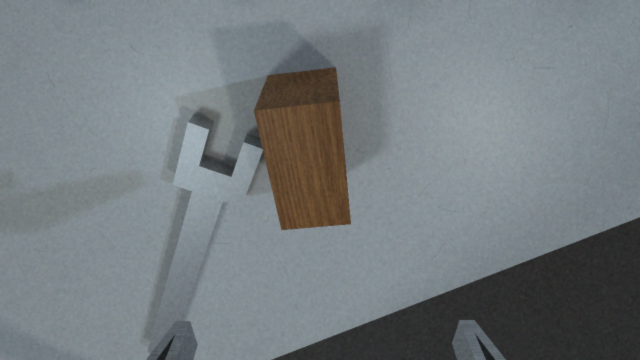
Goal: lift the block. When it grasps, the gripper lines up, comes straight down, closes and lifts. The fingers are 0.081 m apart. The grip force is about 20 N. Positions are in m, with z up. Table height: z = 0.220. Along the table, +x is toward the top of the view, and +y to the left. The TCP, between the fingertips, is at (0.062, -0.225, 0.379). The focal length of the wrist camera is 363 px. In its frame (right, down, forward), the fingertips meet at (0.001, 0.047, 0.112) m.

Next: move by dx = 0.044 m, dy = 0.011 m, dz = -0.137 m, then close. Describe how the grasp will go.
The fingers miss it, and close on air.
